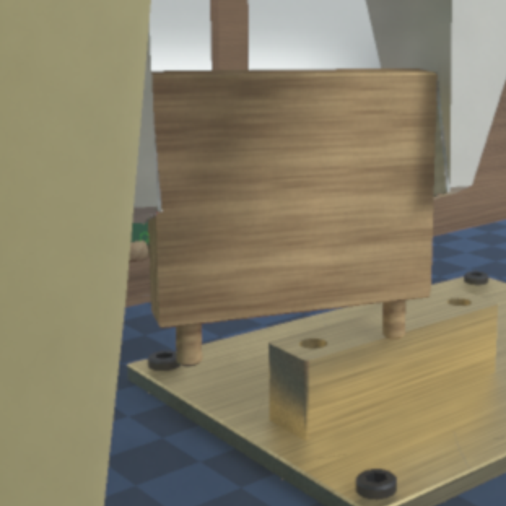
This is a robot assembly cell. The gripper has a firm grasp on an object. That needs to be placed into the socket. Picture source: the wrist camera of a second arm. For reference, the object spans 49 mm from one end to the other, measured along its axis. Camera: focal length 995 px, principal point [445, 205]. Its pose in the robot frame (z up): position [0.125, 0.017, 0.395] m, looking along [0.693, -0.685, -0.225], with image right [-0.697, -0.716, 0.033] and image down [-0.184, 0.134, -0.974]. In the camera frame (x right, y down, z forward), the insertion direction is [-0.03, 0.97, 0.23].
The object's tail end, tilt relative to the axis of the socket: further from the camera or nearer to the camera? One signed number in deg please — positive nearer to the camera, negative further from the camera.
0
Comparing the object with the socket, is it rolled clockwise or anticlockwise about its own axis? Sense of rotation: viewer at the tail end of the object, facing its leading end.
Clockwise
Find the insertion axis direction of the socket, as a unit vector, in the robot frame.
[0.00, 0.00, -1.00]
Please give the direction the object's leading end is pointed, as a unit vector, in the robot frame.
[0.00, 0.00, -1.00]
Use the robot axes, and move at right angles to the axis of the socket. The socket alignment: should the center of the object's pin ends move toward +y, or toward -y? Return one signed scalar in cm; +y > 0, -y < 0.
-2.28
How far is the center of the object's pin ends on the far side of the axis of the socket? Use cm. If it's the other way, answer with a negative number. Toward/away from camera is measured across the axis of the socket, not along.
-1.48
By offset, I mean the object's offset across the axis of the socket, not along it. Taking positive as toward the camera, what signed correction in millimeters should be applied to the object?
-14.8 mm
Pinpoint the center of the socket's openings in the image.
[391, 321]
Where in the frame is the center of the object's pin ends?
[296, 349]
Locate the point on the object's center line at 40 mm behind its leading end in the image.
[295, 123]
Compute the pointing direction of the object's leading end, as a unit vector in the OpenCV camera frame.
[-0.03, 0.97, 0.23]
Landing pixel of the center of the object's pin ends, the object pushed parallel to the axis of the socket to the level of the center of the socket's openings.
[296, 350]
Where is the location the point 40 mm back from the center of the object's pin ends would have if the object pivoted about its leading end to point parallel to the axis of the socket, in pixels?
[295, 123]
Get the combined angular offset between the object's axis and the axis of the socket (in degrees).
0°
